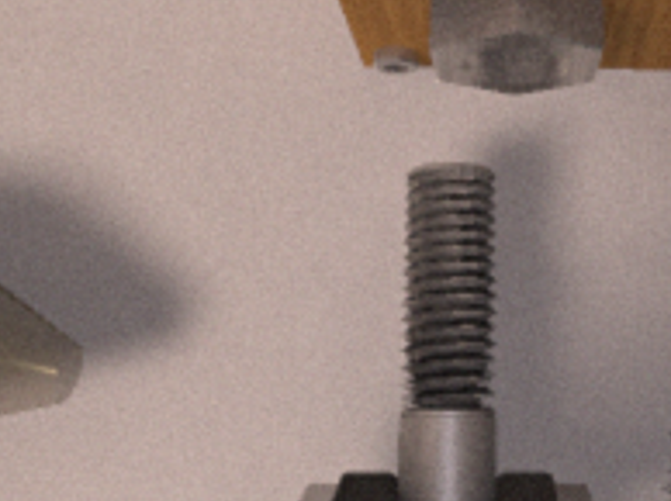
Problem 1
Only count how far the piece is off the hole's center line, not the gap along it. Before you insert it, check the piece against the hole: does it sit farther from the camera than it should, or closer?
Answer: Farther

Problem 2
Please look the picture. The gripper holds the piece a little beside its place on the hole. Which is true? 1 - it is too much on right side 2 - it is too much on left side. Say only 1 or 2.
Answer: 2

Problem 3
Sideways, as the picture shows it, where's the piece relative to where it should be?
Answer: Too far left
